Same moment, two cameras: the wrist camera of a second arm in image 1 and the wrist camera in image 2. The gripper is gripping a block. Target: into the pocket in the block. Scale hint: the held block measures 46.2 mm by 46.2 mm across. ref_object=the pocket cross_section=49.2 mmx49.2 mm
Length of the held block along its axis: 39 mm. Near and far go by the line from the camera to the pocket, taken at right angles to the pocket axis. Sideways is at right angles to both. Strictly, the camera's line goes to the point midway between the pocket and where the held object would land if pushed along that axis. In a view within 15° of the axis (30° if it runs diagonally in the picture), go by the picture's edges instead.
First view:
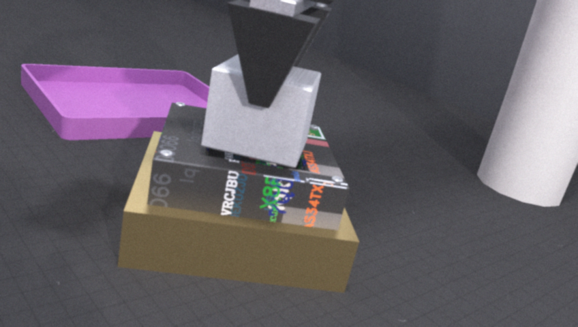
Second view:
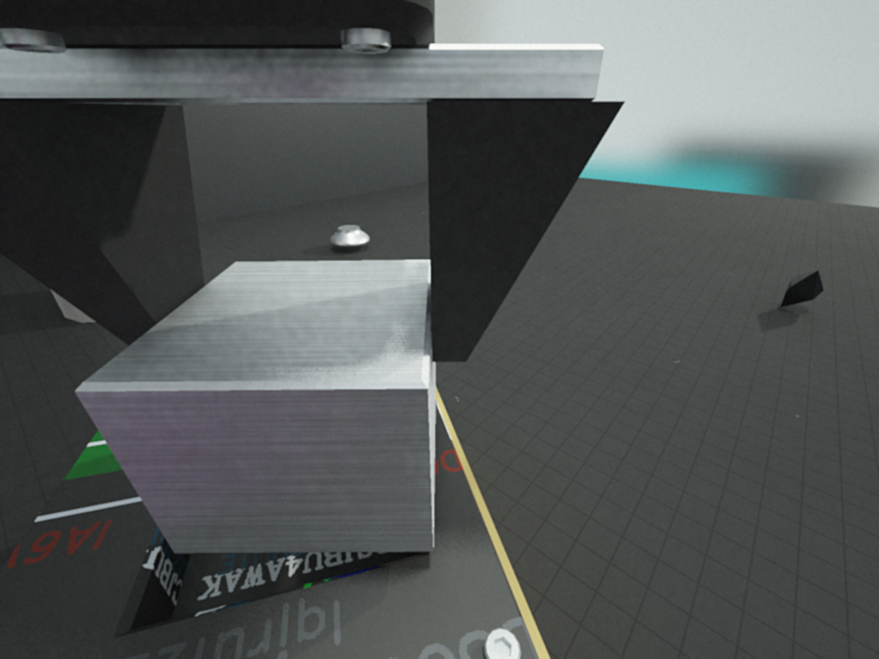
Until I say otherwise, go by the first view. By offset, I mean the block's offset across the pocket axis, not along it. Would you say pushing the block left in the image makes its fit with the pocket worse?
No
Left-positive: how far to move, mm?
1 mm
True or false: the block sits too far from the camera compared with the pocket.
False
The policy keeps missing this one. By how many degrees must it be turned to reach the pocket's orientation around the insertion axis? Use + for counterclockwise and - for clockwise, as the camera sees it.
15°
